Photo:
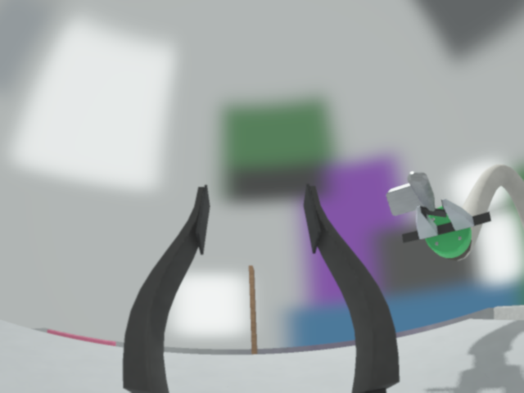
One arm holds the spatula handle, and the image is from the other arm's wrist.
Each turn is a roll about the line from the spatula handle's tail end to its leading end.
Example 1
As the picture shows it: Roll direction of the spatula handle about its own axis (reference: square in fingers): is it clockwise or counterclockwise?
clockwise

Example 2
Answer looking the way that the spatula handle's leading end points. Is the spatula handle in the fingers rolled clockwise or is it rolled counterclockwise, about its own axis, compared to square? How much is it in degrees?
counterclockwise, 21°

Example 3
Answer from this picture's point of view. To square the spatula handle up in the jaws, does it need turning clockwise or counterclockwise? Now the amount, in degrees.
counterclockwise, 21°

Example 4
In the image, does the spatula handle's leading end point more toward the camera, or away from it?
toward

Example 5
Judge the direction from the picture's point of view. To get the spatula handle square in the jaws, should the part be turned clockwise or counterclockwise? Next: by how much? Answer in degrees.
counterclockwise, 21°
